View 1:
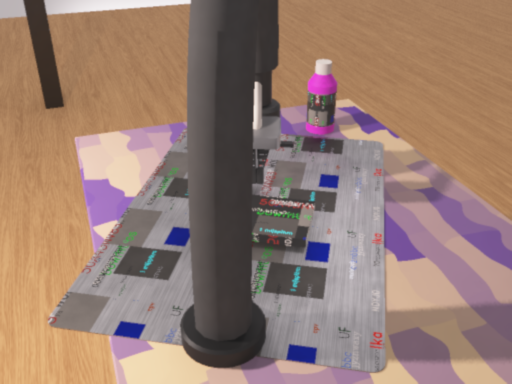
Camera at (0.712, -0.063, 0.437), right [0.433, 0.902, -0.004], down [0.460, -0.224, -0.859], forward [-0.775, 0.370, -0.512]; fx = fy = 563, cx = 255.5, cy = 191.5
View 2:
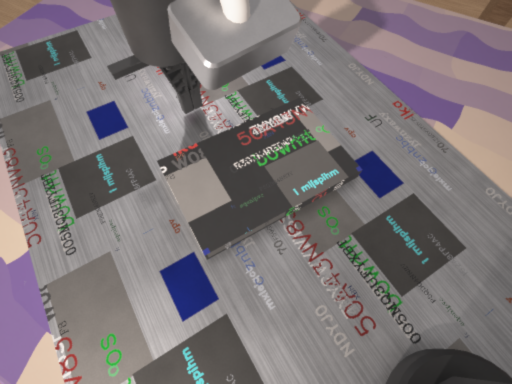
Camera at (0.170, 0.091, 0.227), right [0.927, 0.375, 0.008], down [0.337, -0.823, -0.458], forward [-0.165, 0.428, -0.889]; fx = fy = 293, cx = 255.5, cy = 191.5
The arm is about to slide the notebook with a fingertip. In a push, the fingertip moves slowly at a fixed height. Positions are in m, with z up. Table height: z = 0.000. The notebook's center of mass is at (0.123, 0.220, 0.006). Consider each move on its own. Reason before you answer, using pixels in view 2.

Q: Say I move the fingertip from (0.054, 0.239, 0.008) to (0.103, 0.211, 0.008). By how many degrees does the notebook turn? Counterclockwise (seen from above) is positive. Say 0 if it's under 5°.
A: Center of mass: (258, 169)
Path: (198, 128) to (234, 168)
Looking along the push, its line passes 0.017 m right of the center of mass.
Pushing on the right turns it counterclockwise.
Answer: 12

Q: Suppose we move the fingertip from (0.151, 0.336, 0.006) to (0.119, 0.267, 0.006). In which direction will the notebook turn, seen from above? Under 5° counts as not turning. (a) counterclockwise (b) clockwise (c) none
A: Center of mass: (258, 169)
Path: (325, 89) to (273, 128)
Looking along the push, its line passes 0.024 m right of the center of mass.
Pushing on the right turns it counterclockwise.
Answer: a

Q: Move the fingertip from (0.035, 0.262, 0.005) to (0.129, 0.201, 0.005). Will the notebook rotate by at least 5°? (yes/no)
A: Center of mass: (258, 169)
Path: (192, 107) to (257, 189)
Looking along the push, its line passes 0.012 m right of the center of mass.
Pushing on the right turns it counterclockwise.
Answer: yes

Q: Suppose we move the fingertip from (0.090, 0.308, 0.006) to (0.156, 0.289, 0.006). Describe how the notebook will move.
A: Center of mass: (258, 169)
Path: (261, 91) to (317, 123)
Looking along the push, its line passes 0.076 m left of the center of mass.
Pushing on the left turns it clockwise.
Answer: It slides, and turns clockwise by about 20° (seen from above).
